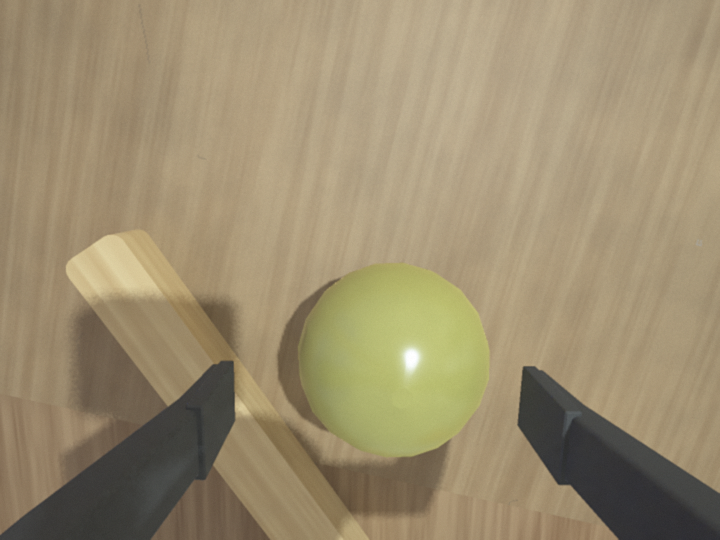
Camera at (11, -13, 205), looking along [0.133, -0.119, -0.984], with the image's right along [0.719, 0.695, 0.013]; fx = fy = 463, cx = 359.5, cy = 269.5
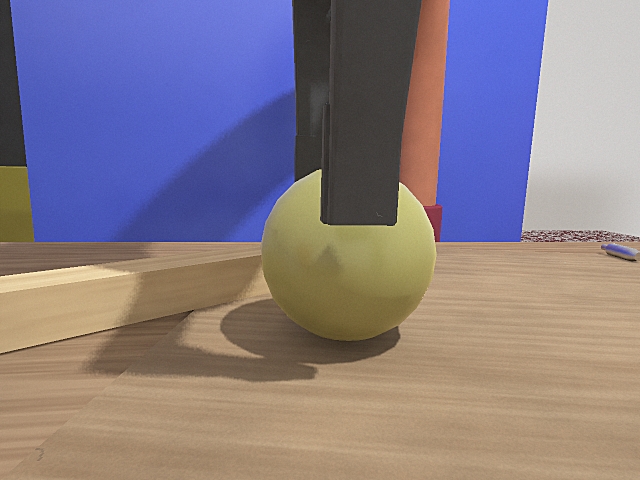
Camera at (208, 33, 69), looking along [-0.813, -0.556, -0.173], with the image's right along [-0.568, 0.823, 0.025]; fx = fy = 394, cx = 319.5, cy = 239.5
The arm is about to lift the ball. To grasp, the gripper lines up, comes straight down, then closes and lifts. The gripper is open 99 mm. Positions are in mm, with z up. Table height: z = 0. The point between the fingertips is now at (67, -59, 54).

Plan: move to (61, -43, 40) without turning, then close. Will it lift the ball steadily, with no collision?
Yes

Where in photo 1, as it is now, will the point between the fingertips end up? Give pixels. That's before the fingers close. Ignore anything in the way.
(392, 338)

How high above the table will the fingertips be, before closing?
40 mm

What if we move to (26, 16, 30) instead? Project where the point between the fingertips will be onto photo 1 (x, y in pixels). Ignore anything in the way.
(437, 156)
